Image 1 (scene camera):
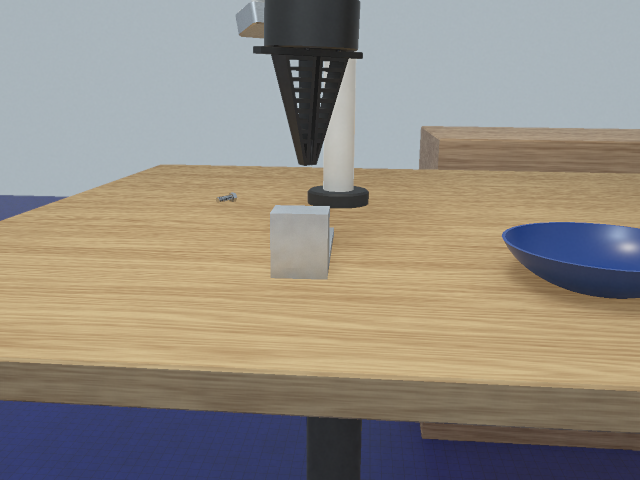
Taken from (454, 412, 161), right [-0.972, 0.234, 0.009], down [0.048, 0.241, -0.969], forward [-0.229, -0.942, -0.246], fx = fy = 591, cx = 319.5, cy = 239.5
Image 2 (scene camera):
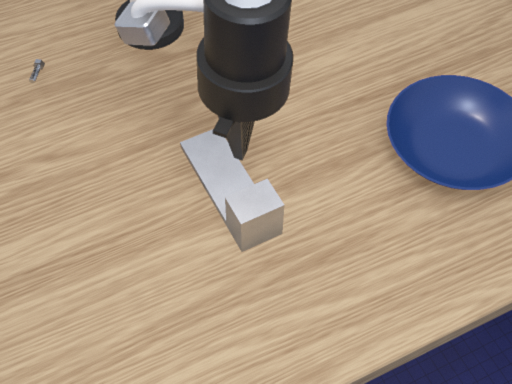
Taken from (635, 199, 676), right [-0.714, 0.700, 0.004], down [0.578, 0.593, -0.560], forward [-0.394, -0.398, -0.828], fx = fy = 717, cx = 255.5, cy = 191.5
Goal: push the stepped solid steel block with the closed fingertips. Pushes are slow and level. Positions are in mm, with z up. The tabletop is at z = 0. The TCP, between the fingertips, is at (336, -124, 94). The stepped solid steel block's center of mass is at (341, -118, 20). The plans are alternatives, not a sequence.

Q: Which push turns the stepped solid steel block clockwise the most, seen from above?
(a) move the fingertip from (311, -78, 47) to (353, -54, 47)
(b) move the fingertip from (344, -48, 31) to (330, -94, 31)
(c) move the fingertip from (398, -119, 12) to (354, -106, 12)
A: (a)
